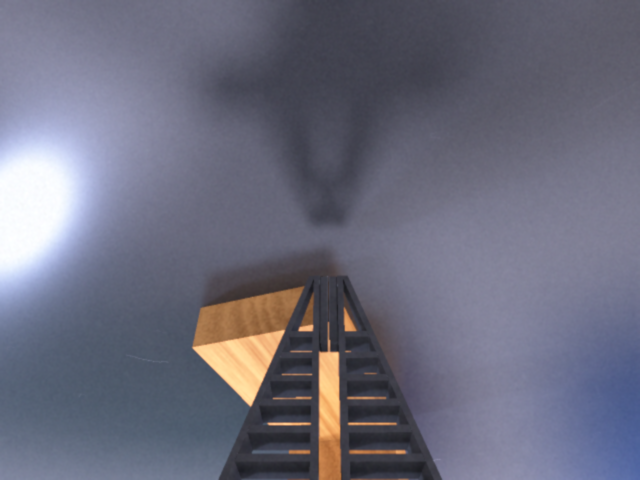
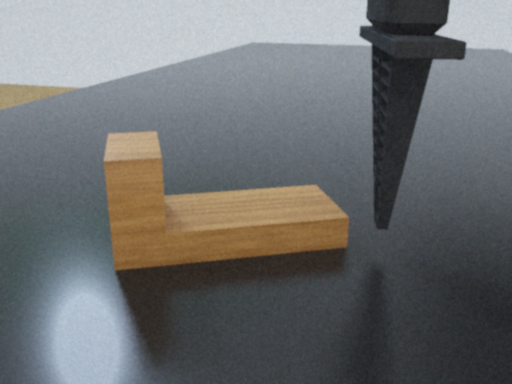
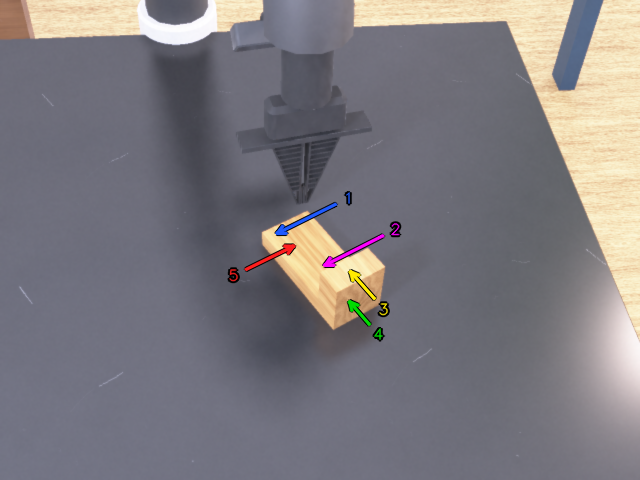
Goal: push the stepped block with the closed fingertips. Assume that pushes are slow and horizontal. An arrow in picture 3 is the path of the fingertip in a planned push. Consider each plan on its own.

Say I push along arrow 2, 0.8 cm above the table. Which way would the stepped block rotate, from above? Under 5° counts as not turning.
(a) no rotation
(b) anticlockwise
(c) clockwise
b

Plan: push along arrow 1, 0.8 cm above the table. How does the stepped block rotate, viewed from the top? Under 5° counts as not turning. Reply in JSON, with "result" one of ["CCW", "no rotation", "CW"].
{"result": "CCW"}
